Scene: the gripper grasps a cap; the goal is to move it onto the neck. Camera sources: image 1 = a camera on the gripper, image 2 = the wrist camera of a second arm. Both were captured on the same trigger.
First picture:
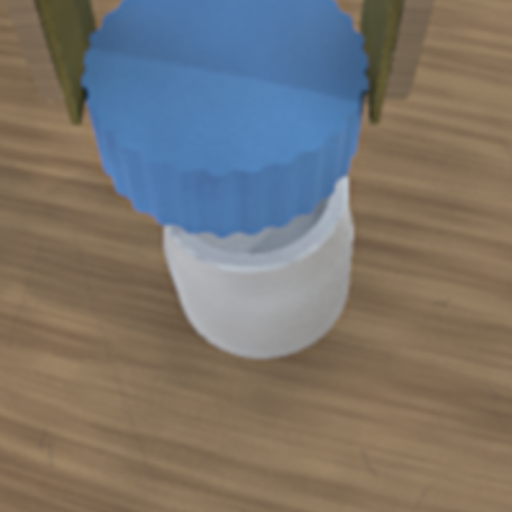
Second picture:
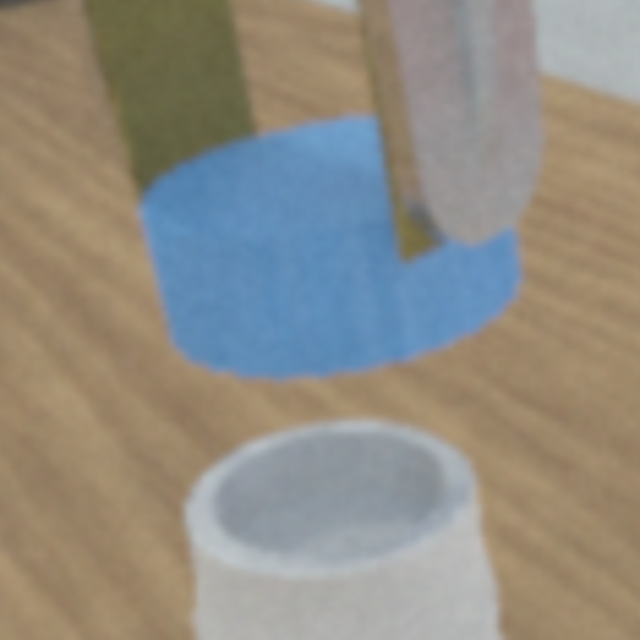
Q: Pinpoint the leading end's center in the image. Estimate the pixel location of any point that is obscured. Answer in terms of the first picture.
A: x=227, y=125
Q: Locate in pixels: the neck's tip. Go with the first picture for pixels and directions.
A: x=252, y=184
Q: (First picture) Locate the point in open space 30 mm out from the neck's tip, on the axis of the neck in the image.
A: x=240, y=92
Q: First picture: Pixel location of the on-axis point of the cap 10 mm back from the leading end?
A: x=226, y=88
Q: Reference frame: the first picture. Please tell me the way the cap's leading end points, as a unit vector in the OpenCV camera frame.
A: [0.00, 0.49, 0.87]
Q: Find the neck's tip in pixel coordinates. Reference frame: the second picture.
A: x=329, y=489
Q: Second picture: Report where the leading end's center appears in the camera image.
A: x=345, y=300
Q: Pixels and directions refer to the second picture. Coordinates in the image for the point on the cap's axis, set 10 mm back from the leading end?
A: x=332, y=228
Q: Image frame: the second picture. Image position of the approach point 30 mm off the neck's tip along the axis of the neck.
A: x=301, y=291
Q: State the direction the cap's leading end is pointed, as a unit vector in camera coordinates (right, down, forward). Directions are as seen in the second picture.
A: [0.15, 0.86, 0.48]
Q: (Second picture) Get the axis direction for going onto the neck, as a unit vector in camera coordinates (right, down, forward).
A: [0.09, 0.85, 0.51]
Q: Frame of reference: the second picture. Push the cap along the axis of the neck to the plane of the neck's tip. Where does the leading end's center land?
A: x=367, y=477
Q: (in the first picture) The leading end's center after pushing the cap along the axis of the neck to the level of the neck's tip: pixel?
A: x=240, y=206
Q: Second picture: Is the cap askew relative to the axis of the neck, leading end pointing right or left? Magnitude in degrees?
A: 3° right
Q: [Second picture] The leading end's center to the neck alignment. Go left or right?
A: Left
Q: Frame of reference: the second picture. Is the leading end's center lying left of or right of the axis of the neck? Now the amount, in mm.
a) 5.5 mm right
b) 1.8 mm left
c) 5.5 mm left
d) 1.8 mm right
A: a
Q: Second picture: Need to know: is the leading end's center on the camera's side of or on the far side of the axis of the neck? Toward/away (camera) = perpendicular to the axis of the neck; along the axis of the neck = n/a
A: Far side
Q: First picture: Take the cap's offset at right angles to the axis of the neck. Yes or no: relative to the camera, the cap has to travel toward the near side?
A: No
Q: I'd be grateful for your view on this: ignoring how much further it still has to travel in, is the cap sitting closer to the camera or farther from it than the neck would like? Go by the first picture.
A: closer
